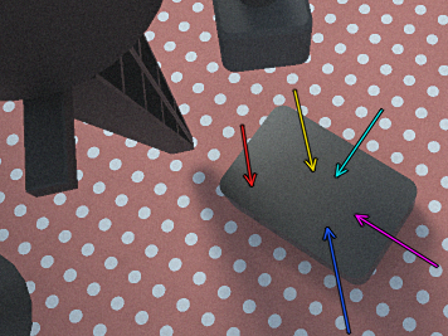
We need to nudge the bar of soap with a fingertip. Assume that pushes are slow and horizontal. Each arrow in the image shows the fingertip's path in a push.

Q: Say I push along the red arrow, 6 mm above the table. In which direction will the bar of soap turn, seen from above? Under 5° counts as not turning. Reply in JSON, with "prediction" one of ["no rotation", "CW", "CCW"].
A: {"prediction": "CCW"}
